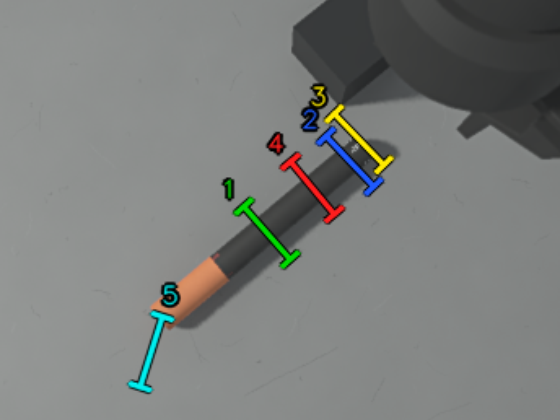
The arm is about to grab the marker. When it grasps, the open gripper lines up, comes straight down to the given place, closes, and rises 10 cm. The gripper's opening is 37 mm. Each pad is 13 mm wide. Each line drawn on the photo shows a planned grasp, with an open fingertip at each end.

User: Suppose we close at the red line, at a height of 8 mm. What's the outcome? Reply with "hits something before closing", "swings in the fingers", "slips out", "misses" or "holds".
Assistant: holds
